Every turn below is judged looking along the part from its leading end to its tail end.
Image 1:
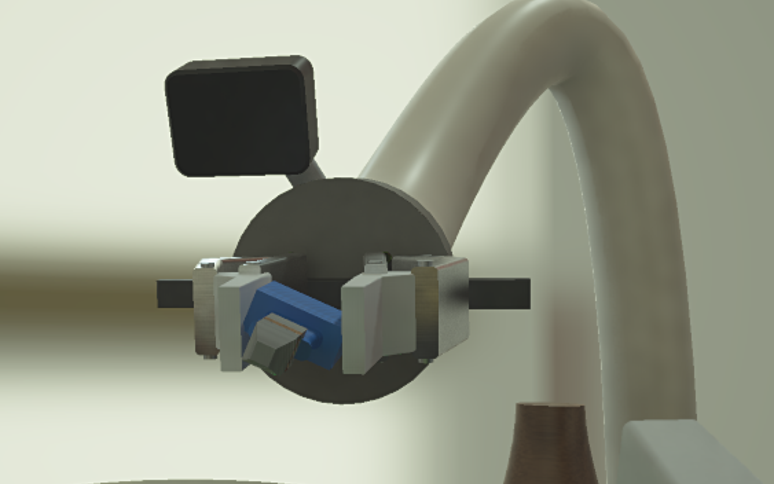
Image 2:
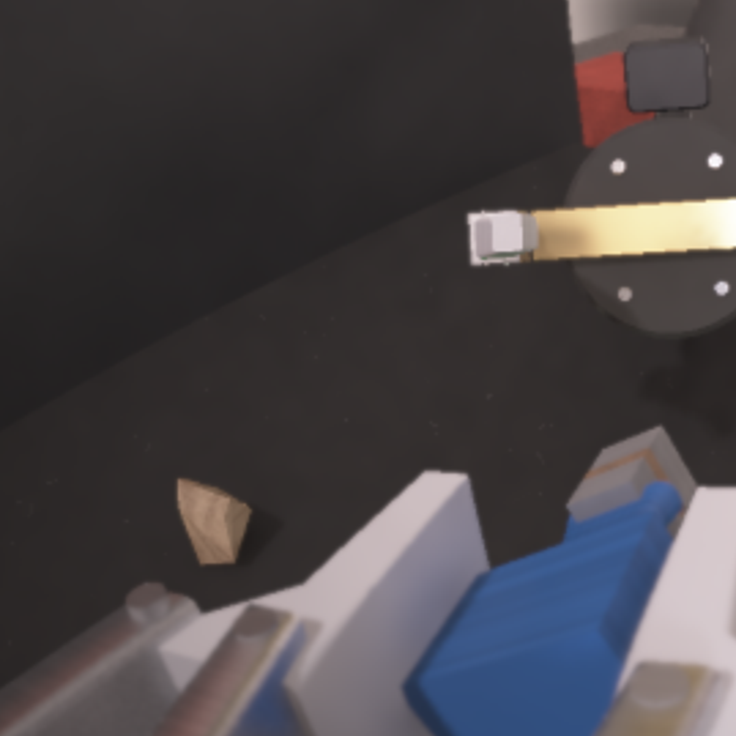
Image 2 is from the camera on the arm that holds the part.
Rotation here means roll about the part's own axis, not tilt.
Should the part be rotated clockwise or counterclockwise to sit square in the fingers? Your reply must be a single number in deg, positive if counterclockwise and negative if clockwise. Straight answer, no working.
24
